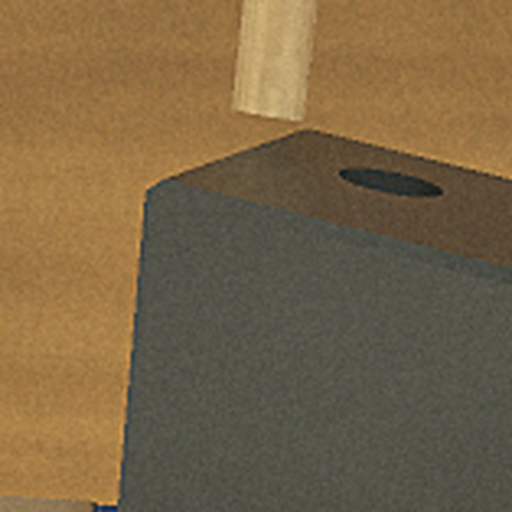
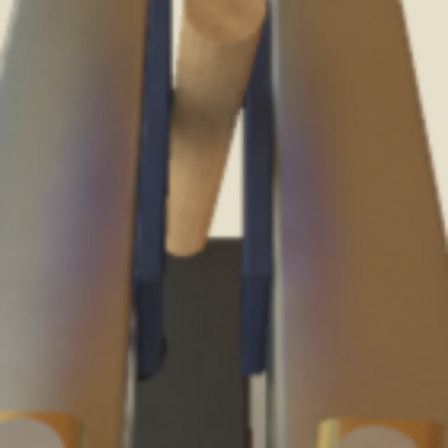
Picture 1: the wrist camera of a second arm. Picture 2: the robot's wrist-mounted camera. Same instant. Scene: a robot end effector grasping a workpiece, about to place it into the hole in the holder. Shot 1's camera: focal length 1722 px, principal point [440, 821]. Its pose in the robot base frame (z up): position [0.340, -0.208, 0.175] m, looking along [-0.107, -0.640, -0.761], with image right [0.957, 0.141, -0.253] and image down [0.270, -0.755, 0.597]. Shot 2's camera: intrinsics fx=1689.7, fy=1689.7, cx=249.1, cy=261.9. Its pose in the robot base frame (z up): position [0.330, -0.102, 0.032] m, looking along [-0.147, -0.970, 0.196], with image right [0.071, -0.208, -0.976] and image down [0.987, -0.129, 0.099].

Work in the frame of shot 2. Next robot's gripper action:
Swing the workpiece's rear end 8 deg left and 3 deg down in the image, pivoting on its leading end. Shift the workpiece 4.8 mm left and 10.3 mm down in the image. Then push it straight in.
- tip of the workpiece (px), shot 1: [267, 115]
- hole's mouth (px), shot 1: [390, 182]
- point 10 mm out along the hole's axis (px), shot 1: [419, 4]
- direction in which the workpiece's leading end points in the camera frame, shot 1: [-0.16, 0.91, 0.39]
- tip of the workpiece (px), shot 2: [183, 230]
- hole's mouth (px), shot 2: [130, 347]
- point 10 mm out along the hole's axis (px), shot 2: [114, 336]
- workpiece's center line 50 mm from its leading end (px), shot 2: [216, 48]
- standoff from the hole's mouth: 1.1 mm
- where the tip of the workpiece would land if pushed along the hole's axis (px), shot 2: [184, 232]
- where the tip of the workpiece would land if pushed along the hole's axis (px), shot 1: [265, 133]
